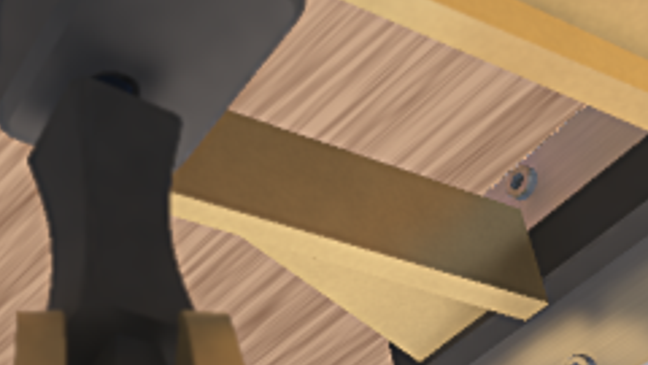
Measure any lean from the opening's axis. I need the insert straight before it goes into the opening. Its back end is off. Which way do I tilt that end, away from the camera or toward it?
Away from the camera.

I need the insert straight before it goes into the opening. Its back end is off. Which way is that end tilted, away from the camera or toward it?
Toward the camera.
